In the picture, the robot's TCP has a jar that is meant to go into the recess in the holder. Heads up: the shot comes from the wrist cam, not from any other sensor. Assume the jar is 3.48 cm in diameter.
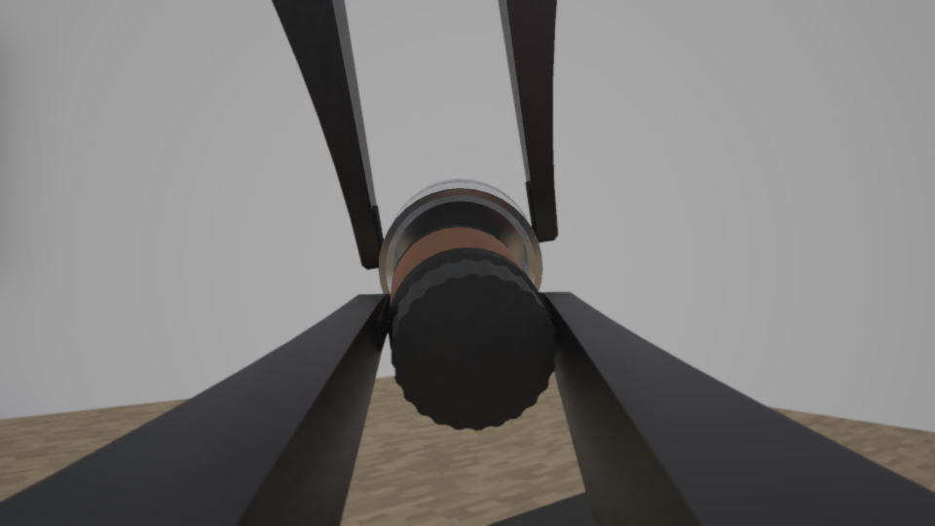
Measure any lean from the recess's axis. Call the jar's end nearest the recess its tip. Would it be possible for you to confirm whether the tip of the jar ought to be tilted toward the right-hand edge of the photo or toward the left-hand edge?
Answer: It ought to be tilted toward the right-hand edge.
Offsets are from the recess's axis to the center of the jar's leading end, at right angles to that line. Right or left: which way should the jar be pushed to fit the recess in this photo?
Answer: It should be pushed to the right.
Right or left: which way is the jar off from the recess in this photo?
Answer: It's off to the left.
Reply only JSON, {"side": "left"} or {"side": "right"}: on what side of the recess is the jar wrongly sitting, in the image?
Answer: {"side": "left"}
